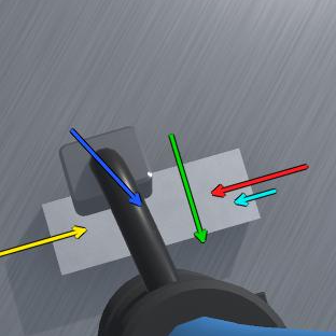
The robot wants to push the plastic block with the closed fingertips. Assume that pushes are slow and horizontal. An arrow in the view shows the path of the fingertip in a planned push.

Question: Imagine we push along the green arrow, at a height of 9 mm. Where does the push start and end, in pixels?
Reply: From [171, 135] to [203, 240]

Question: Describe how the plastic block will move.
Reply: It slides, and turns clockwise by about 45° (seen from above).
